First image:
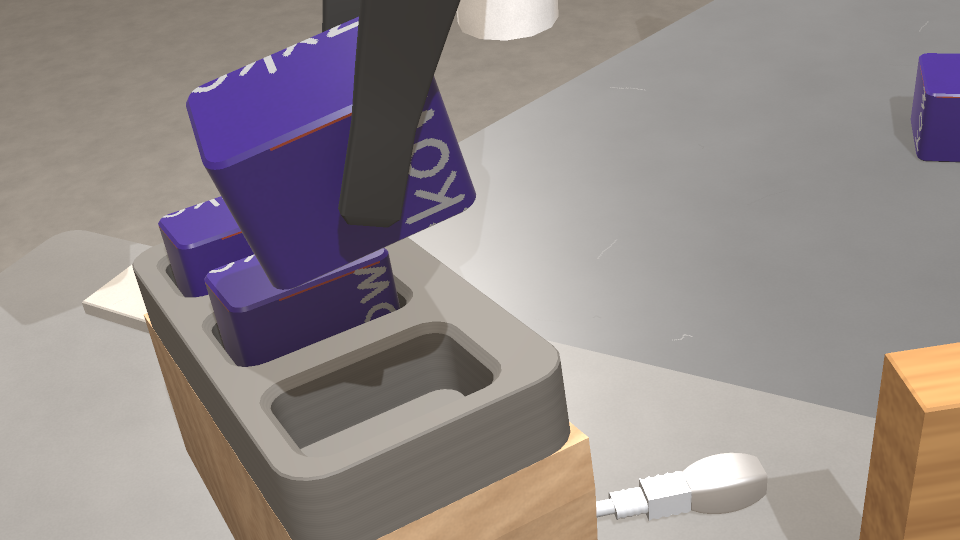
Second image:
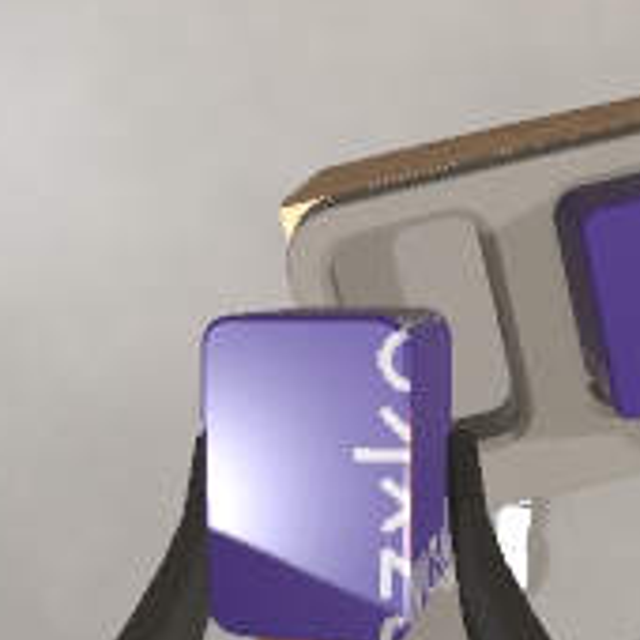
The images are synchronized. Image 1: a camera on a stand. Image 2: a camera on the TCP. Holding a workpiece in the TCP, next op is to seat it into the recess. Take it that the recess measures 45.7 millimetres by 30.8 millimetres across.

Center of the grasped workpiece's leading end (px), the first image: (362, 210)
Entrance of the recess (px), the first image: (379, 383)
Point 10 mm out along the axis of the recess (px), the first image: (371, 346)
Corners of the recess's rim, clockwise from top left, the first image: (261, 393), (438, 320), (502, 374), (311, 458)
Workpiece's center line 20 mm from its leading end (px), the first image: (326, 132)
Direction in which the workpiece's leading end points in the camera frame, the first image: [0.26, 0.68, 0.69]
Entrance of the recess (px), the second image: (429, 344)
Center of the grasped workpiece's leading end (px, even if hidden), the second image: (364, 445)
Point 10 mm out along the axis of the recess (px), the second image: (432, 357)
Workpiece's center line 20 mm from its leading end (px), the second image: (328, 468)
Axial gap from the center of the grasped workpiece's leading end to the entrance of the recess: 47.5 mm
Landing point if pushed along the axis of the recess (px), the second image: (361, 360)
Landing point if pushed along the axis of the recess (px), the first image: (405, 411)
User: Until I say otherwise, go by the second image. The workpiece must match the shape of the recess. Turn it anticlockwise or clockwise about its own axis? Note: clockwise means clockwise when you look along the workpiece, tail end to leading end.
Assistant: Anticlockwise
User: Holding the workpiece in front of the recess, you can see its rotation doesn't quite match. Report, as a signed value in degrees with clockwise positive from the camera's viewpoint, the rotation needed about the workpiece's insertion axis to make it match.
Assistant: -12.7 degrees
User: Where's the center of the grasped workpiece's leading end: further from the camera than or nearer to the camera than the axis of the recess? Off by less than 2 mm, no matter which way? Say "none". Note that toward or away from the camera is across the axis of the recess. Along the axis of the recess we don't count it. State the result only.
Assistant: none
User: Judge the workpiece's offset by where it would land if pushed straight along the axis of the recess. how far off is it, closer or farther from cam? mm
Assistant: farther, 1.3 mm
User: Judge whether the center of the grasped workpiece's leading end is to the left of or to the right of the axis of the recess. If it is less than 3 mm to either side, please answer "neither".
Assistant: Left
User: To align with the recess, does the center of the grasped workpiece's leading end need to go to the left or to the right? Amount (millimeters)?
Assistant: 13.4 mm right
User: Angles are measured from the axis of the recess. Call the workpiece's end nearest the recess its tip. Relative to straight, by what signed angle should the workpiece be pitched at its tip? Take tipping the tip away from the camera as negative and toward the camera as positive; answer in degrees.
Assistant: +13.1°
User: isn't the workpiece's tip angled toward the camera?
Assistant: no
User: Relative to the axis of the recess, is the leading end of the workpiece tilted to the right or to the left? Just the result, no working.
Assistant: Right
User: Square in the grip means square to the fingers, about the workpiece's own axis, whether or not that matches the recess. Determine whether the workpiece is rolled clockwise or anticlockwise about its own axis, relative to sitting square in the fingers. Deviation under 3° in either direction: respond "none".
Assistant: none
